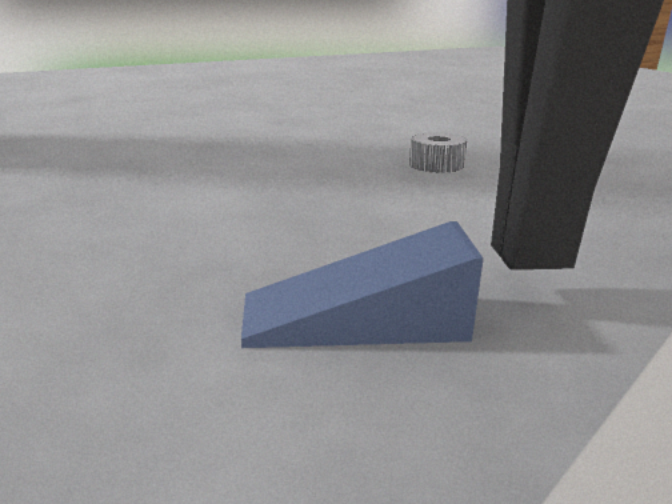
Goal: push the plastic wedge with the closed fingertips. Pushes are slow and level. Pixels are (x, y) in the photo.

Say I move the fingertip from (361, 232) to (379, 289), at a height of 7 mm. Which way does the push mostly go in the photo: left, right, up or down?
down

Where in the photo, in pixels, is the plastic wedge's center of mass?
(382, 293)

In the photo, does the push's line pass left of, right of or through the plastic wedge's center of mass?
Through it

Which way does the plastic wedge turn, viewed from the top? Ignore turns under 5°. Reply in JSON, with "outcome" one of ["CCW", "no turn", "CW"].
{"outcome": "no turn"}
